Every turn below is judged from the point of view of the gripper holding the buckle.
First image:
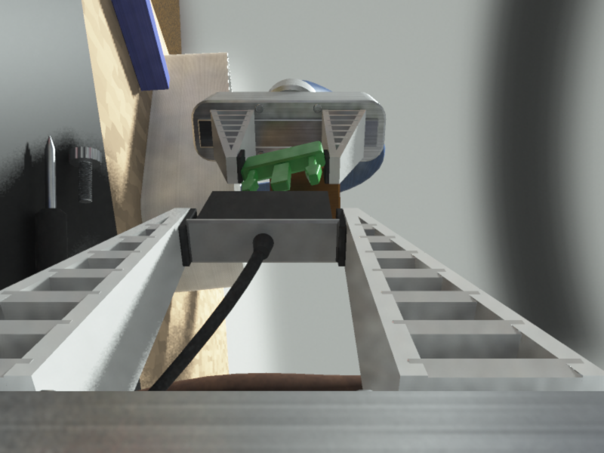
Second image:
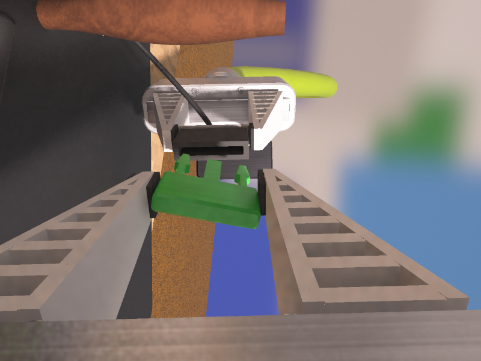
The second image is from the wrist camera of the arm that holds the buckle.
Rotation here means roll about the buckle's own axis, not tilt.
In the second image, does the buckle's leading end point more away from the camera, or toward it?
away
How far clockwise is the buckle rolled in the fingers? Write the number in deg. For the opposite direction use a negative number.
+13
